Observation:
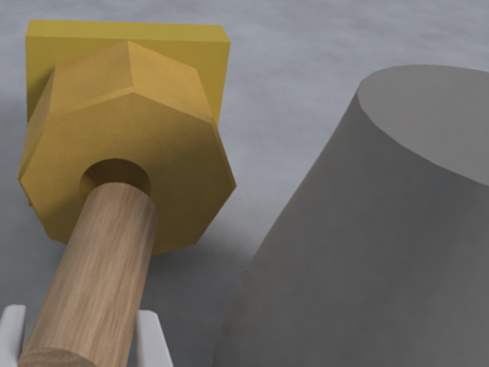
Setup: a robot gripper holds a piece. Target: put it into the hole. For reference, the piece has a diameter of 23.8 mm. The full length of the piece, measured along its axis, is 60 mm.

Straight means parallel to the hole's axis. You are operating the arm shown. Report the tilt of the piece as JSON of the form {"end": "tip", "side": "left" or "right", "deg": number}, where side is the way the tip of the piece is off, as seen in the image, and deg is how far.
{"end": "tip", "side": "right", "deg": 14}
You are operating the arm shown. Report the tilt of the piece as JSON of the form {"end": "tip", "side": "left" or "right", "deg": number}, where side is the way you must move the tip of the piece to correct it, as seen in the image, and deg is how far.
{"end": "tip", "side": "left", "deg": 14}
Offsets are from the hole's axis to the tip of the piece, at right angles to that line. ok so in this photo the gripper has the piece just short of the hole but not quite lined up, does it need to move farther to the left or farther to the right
farther to the left
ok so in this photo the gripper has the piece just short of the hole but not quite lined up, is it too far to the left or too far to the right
too far to the right
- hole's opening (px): (114, 187)
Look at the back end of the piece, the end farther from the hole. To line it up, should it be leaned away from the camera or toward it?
Away
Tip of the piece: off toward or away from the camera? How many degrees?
Away, 3°
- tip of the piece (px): (121, 213)
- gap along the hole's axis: 9.6 mm
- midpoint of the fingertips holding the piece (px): (80, 314)
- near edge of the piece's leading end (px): (120, 182)
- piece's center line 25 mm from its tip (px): (102, 270)
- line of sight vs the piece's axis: 41 deg
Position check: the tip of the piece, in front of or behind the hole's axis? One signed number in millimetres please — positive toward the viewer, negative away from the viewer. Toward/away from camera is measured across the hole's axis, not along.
-2.6
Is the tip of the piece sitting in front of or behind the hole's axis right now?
behind
